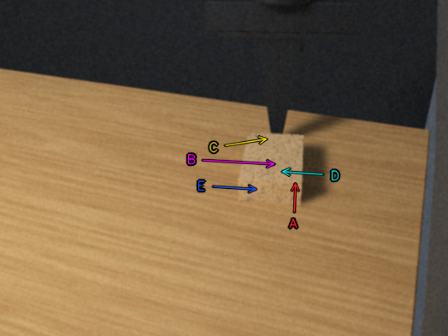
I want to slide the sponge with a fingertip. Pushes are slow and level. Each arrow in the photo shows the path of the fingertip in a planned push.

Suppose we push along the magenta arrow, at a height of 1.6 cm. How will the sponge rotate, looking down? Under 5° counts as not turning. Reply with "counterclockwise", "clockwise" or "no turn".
no turn
